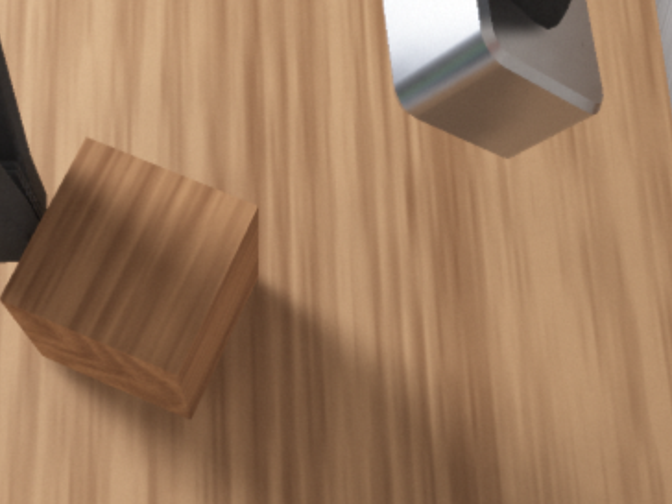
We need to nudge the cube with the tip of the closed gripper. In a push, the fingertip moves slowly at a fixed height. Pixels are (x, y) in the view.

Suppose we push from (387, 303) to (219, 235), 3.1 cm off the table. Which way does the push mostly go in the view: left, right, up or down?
left

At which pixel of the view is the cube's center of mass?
(141, 287)

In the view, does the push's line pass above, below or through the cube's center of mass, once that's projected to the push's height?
Above it

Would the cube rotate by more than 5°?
Yes.
